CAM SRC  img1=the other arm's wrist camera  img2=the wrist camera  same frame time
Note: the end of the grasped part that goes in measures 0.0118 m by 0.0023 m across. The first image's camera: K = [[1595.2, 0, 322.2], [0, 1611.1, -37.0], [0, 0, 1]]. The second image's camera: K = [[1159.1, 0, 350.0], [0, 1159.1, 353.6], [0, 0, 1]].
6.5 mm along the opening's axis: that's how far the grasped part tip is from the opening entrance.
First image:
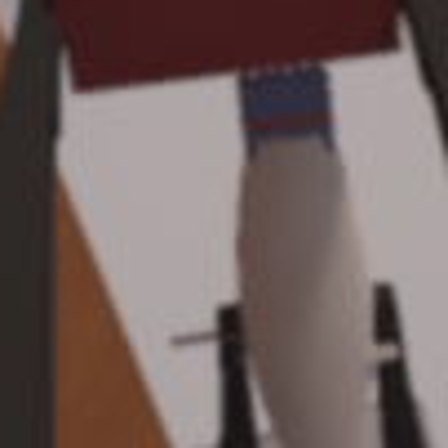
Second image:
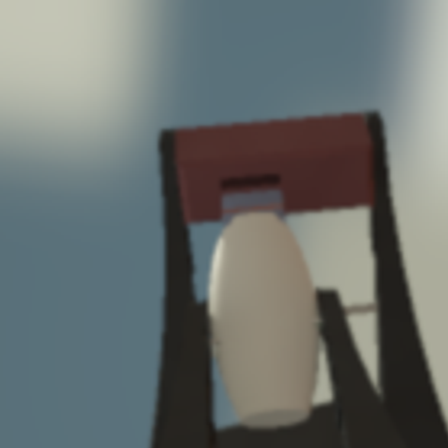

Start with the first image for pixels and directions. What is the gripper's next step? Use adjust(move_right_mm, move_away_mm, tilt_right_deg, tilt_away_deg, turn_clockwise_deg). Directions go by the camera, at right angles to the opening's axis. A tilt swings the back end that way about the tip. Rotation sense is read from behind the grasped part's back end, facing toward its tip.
adjust(0.0, 0.0, 0, 0, 0)
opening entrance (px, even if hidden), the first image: (277, 31)
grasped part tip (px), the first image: (282, 74)
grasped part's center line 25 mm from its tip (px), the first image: (298, 228)
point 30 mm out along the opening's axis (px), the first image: (297, 220)
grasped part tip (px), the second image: (252, 197)
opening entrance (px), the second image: (250, 181)
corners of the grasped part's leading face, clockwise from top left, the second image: (222, 195), (280, 189), (280, 199), (224, 204)
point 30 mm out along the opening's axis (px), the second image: (258, 260)
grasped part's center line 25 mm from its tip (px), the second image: (259, 265)
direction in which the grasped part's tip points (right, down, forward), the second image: [-0.12, -0.60, 0.79]
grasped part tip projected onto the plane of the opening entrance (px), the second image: (250, 181)
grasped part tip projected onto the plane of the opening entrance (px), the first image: (277, 31)
